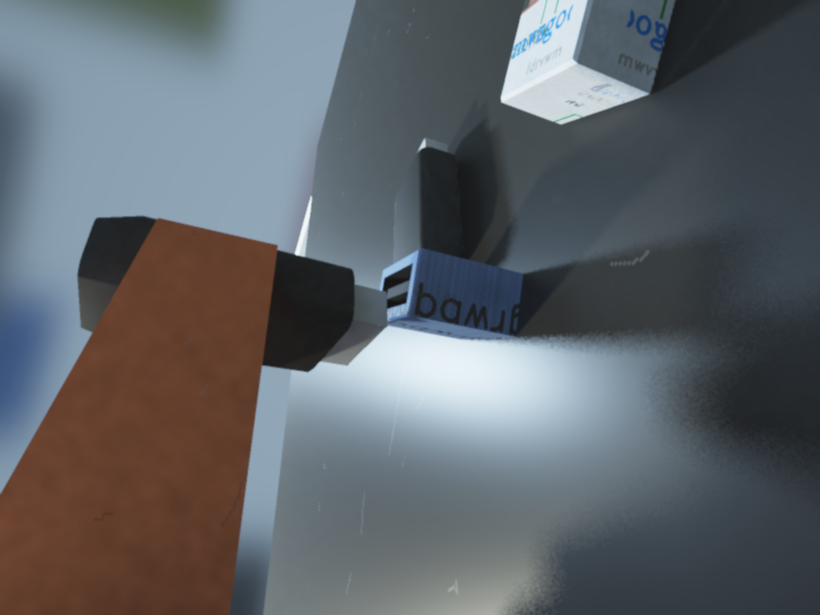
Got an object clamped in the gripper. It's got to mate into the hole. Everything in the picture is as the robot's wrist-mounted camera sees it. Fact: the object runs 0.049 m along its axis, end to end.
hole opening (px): (394, 289)
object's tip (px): (366, 331)
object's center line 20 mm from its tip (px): (268, 311)
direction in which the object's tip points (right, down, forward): [0.88, 0.21, 0.43]
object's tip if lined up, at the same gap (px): (373, 284)
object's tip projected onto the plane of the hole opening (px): (388, 335)
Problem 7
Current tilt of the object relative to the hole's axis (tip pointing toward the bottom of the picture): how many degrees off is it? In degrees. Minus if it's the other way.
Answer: 1
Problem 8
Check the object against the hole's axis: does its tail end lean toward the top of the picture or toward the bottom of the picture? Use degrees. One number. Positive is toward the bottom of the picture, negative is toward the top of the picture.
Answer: -1
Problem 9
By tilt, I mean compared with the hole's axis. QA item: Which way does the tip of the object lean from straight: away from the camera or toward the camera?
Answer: The tip leans 7° away from the camera.
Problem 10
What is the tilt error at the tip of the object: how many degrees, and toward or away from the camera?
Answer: 7° away from the camera
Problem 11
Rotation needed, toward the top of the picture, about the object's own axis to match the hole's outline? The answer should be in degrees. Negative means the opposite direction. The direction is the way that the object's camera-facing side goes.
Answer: -24
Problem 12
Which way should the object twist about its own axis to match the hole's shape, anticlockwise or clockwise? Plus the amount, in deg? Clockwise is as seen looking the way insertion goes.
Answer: 24° clockwise
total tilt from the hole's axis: 8°
